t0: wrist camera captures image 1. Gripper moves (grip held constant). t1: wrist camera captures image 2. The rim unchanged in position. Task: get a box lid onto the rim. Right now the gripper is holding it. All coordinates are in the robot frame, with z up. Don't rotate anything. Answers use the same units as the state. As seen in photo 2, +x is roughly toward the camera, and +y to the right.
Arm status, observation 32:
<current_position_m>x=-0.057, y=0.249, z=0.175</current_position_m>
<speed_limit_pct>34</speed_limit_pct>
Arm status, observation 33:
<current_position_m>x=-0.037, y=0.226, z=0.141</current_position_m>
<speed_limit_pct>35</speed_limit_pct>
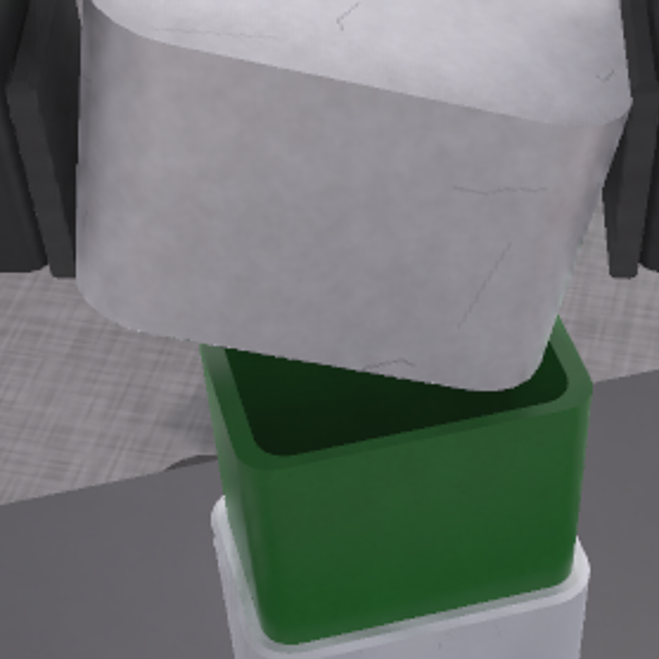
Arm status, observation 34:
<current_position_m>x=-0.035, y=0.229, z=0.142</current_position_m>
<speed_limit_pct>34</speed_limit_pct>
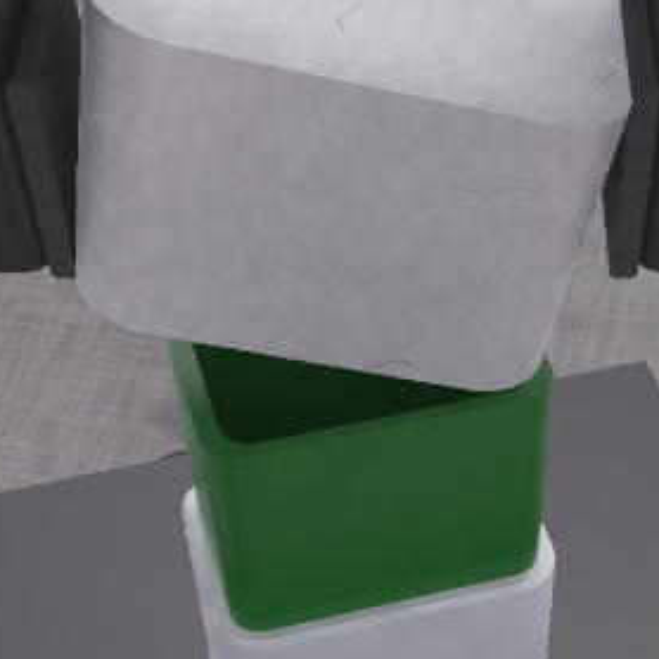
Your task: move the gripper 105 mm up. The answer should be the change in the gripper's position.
x=0.000, y=0.000, z=0.105

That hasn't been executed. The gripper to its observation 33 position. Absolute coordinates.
x=-0.037, y=0.226, z=0.141

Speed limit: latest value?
34%

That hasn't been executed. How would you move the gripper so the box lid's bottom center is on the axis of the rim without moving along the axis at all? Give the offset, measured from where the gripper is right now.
x=-0.001, y=0.003, z=0.000
